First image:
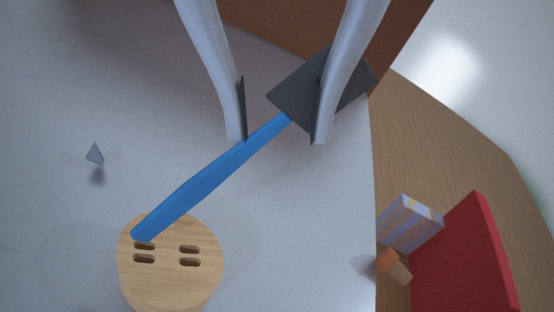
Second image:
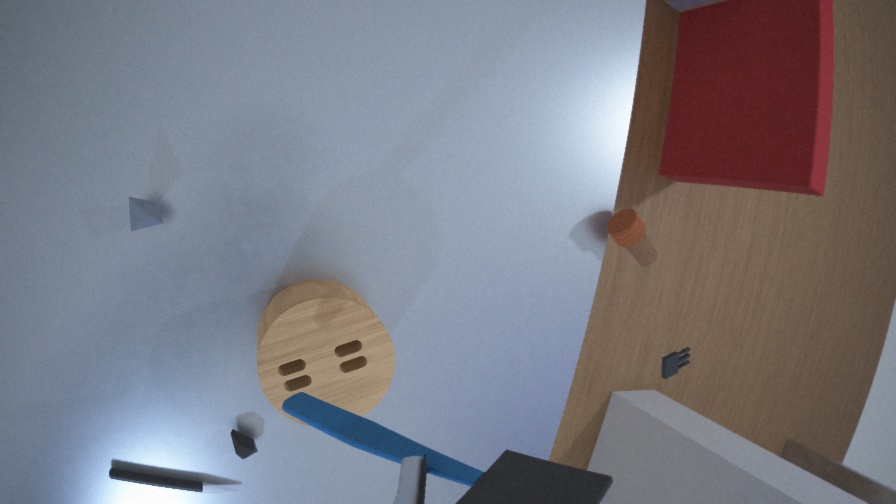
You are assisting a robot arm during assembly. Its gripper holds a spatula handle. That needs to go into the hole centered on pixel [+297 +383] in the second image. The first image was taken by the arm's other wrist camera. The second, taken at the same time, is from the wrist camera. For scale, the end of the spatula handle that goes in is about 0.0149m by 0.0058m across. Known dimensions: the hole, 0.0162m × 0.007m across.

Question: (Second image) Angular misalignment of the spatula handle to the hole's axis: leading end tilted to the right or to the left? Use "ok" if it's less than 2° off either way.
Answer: Left
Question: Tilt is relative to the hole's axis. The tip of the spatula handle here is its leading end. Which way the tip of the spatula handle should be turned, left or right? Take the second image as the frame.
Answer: It should be turned to the right.
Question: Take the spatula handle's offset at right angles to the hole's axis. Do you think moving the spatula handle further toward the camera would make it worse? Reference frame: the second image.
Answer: Yes
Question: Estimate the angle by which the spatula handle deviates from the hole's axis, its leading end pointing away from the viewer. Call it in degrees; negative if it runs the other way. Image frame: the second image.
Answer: 7
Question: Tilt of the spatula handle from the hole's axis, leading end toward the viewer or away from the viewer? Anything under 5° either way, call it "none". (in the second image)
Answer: Away
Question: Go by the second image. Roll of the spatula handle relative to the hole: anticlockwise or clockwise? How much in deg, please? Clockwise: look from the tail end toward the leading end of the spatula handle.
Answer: Anticlockwise, 3°
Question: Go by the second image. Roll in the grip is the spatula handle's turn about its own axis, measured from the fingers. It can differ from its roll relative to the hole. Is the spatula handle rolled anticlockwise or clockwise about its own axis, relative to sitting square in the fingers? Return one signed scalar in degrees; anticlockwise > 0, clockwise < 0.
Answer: 22
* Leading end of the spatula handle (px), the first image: (137, 238)
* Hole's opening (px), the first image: (143, 258)
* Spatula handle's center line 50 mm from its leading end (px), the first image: (182, 200)
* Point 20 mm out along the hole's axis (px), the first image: (144, 245)
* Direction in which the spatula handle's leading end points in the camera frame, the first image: [-0.76, 0.56, 0.33]
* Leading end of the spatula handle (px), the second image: (290, 400)
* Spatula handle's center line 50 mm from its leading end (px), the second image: (347, 426)
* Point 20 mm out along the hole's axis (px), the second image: (301, 399)
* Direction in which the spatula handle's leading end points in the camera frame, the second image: [-0.74, 0.01, 0.67]
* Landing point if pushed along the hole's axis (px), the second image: (287, 381)
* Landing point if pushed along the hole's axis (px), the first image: (136, 253)
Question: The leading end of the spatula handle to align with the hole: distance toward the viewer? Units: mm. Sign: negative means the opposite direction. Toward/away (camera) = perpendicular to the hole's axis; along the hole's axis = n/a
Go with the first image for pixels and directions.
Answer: 3.0
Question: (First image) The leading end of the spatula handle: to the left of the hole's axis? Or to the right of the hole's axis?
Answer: Left
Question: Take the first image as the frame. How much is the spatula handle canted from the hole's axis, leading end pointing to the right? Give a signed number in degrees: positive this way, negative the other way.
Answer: -27
